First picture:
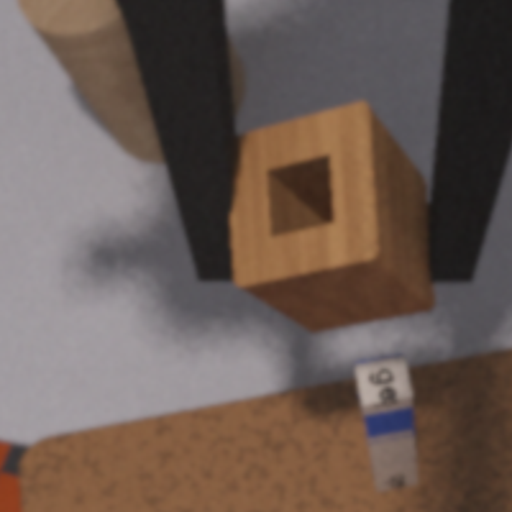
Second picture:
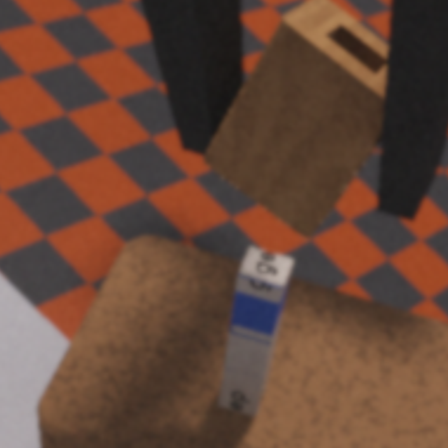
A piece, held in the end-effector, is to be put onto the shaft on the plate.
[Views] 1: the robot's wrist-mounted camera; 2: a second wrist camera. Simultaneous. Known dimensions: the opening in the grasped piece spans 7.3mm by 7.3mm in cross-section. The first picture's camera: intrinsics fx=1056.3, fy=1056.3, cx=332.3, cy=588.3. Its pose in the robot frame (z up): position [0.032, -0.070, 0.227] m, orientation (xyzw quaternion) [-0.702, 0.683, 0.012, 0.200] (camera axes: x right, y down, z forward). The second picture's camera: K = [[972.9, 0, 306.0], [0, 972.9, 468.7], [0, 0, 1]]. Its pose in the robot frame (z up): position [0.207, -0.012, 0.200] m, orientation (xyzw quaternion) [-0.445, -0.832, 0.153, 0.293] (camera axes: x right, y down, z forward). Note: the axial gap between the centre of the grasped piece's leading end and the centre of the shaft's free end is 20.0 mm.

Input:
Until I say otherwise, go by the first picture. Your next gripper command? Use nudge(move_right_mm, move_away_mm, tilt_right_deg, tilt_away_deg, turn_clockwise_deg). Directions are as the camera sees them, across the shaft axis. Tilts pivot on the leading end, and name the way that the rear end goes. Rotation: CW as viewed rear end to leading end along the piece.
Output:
nudge(0.2, -5.8, 18, 14, -9)
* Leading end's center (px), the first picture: (367, 256)
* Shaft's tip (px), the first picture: (383, 378)
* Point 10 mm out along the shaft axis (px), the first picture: (378, 340)
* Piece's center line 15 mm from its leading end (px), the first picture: (318, 213)
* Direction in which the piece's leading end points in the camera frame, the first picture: [0.38, 0.03, 0.92]
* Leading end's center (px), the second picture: (274, 181)
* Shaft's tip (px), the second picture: (266, 267)
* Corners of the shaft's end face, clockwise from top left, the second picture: (250, 246), (293, 259), (282, 288), (237, 275)
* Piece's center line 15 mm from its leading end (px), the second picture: (335, 84)
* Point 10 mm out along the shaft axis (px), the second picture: (275, 215)
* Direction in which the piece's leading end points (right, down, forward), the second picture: [-0.52, 0.60, 0.61]
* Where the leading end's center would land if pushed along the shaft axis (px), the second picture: (254, 292)
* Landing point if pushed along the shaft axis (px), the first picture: (377, 342)
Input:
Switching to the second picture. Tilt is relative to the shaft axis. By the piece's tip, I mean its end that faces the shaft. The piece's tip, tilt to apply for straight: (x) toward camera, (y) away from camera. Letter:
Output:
y
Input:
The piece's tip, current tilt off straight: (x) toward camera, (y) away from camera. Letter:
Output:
x
